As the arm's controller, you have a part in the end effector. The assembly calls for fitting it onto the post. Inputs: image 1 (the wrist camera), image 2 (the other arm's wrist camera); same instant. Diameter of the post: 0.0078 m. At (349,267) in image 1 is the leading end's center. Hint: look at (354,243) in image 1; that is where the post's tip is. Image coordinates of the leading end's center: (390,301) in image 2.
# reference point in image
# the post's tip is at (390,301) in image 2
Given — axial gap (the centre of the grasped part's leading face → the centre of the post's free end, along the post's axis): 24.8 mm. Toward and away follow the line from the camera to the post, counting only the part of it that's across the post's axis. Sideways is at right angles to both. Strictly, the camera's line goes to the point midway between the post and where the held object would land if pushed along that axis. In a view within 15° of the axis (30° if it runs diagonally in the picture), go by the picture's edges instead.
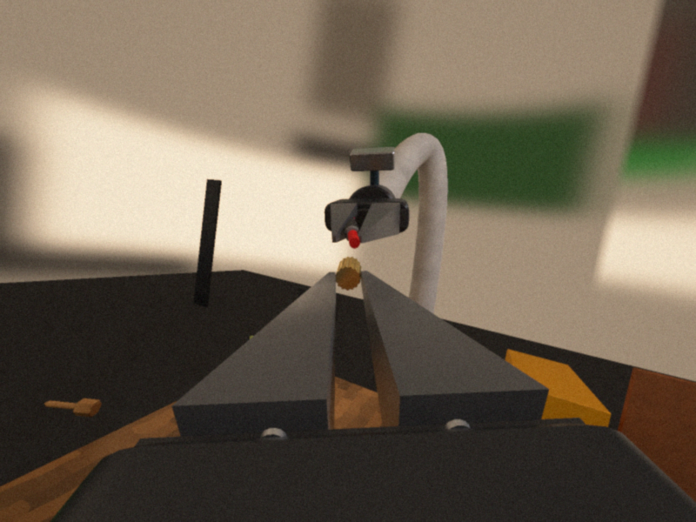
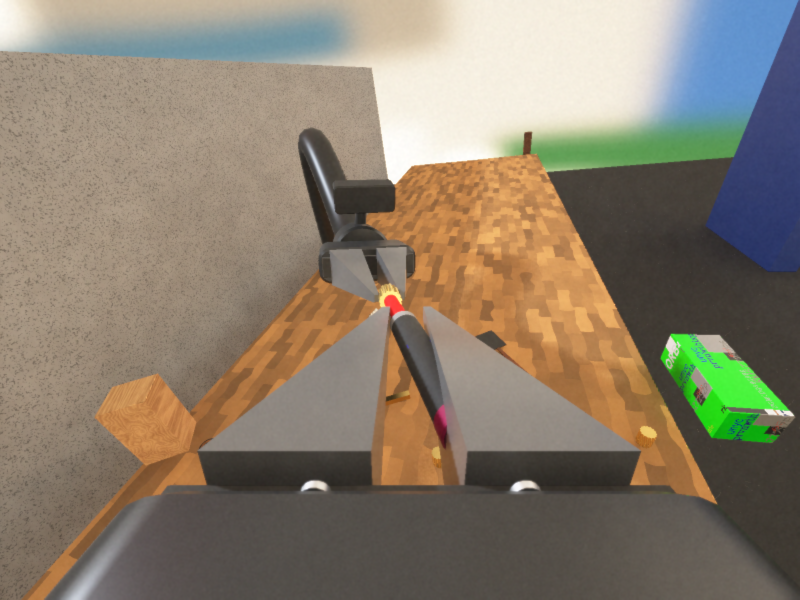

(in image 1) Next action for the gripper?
Tilt the part's rear end 6 deg right and 3 deg up in the image, pivoting on its leading end. Move the part 4.3 mm right and 9.7 mm up in the image. Then guide it straight on.
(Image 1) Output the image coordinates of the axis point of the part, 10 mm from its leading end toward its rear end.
(348,273)
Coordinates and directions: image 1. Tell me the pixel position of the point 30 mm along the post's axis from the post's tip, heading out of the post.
(357,254)
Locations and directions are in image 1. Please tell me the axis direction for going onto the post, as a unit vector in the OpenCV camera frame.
[-0.03, -0.29, 0.96]
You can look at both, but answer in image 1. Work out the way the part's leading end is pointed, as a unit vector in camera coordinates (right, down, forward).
[0.07, -0.33, 0.94]
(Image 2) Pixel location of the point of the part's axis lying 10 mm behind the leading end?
(389,297)
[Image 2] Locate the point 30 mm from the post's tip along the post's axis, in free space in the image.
(381,285)
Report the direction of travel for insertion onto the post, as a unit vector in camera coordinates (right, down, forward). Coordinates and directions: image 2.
[0.21, 0.33, -0.92]
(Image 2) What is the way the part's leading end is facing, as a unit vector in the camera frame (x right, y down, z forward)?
[0.12, 0.30, -0.95]
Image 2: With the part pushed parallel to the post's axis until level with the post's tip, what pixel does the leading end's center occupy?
(398,316)
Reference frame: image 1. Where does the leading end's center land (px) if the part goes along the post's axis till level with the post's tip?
(348,256)
